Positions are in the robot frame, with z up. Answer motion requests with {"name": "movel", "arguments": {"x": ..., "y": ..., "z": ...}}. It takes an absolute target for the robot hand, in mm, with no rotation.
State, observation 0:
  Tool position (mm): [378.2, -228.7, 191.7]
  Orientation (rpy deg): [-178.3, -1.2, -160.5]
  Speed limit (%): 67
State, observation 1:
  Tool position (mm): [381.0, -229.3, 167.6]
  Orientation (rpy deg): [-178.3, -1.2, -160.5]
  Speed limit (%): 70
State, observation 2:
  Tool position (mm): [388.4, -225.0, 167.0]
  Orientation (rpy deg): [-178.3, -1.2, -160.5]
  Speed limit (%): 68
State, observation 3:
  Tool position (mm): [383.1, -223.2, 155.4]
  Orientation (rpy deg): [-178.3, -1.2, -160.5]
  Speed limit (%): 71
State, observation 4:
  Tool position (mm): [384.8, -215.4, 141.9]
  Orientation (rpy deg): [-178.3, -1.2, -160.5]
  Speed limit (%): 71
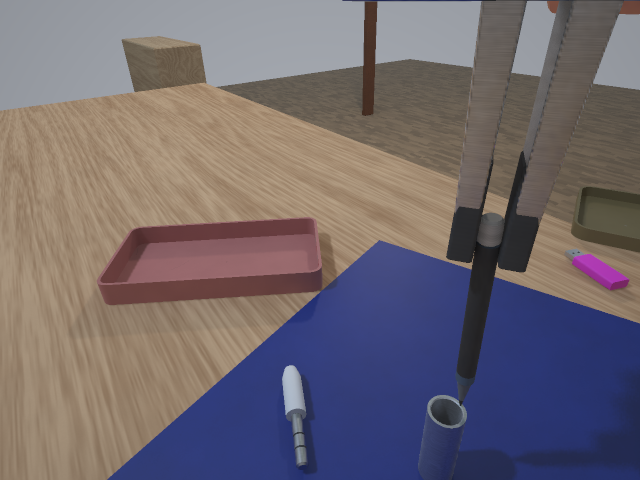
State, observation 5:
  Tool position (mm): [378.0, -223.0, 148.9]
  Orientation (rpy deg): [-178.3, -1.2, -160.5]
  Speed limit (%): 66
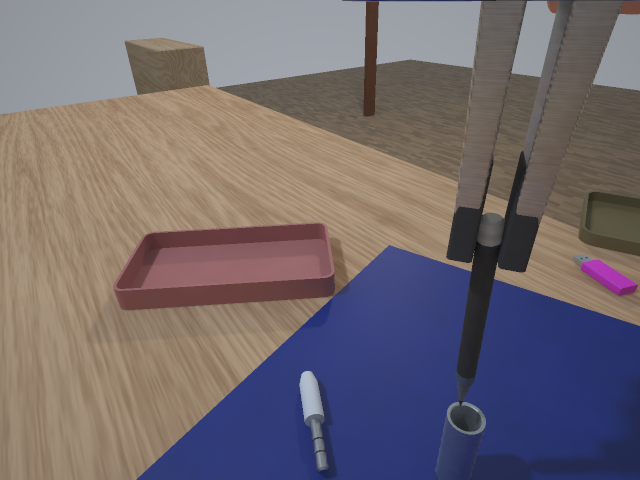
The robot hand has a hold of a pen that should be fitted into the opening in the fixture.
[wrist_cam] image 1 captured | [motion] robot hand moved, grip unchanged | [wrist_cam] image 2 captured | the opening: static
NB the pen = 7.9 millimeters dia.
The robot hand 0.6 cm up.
{"name": "movel", "arguments": {"x": 378.0, "y": -223.0, "z": 154.9}}

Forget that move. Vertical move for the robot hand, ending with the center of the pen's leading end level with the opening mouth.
{"name": "movel", "arguments": {"x": 378.0, "y": -223.0, "z": 141.7}}

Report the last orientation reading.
[-178.3, -1.2, -160.5]
